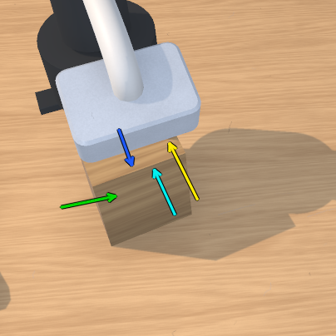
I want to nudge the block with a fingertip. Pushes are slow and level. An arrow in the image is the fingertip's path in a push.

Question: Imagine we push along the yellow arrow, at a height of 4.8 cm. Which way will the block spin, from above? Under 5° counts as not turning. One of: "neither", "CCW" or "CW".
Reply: CCW
